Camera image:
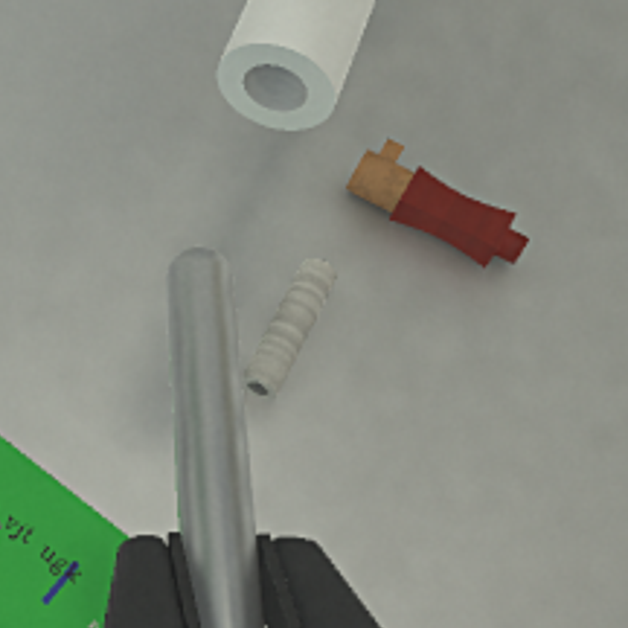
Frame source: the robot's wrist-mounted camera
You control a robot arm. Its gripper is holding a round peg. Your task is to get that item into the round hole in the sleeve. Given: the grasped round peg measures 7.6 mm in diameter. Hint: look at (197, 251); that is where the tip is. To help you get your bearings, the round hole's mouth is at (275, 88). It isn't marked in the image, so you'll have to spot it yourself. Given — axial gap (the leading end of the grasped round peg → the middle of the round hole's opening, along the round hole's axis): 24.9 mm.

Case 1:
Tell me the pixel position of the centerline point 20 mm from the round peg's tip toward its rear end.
(208, 414)
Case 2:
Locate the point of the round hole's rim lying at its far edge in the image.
(266, 108)
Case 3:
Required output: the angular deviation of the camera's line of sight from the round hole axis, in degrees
50°
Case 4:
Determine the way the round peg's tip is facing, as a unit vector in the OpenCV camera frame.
[0.00, -0.87, 0.49]
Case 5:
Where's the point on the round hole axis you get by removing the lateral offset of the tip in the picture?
(206, 250)
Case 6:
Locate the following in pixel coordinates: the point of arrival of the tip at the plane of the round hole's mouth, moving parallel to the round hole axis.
(265, 90)
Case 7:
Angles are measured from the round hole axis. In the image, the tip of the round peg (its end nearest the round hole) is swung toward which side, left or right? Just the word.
left
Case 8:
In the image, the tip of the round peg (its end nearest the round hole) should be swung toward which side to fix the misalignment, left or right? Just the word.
right
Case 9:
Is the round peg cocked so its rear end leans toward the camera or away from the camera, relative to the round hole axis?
toward
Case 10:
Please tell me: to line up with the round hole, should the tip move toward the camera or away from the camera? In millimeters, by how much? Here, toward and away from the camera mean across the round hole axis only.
toward, 1.0 mm
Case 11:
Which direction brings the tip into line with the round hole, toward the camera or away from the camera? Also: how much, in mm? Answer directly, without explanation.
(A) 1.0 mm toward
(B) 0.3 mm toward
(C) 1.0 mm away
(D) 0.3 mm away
A
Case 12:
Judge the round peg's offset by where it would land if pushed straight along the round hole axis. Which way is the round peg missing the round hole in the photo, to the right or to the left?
It's missing it to the left.
